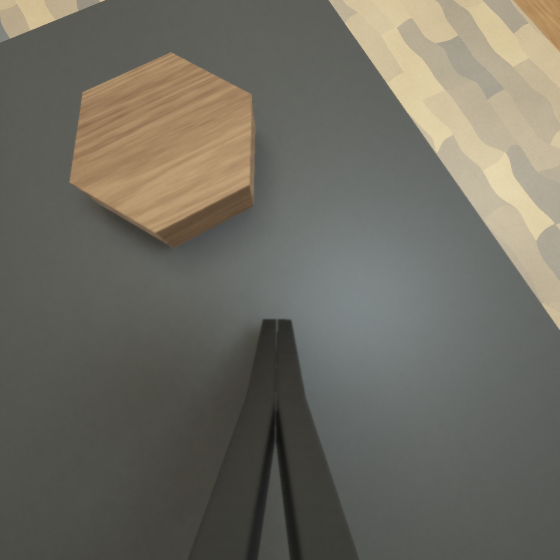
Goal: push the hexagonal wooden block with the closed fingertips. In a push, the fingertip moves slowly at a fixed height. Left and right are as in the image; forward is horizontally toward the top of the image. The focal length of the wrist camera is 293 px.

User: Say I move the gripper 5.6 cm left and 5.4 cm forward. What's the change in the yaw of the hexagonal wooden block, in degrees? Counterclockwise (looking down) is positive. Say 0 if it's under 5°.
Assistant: -40
